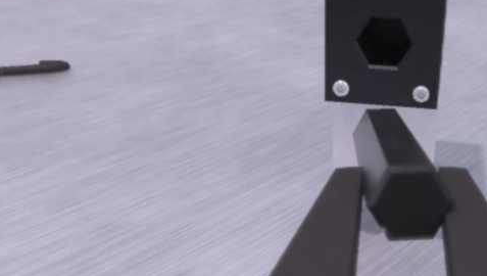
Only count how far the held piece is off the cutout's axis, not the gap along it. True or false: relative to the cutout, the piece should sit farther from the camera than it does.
False
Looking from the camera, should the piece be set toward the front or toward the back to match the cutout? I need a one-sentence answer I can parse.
It should be set toward the front.
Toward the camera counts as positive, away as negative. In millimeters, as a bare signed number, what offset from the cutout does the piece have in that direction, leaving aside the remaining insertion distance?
-10.6
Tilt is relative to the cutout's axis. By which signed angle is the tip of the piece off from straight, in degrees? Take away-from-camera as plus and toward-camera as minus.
+16.8°
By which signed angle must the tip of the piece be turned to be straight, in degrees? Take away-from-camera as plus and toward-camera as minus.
-16.8°
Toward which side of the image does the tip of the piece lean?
Left
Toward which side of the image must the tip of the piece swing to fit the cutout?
Right
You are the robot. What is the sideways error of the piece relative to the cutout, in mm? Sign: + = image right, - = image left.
+5.2 mm
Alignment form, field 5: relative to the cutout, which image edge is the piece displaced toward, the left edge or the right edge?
Right edge
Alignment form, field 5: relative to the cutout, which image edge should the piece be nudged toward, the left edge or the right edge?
Left edge
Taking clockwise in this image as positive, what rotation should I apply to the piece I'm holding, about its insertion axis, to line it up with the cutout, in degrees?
+3.5°
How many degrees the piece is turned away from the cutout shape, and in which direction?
3.5° counterclockwise
